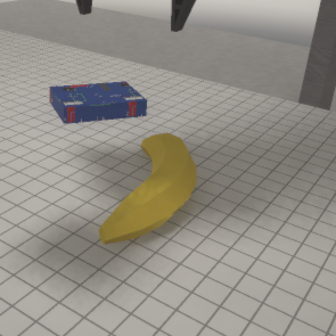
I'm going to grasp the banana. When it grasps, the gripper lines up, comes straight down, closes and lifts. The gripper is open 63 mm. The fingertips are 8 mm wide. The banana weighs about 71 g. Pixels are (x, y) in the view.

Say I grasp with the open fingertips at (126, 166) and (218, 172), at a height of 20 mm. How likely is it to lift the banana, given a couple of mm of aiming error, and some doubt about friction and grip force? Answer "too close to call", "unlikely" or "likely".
too close to call
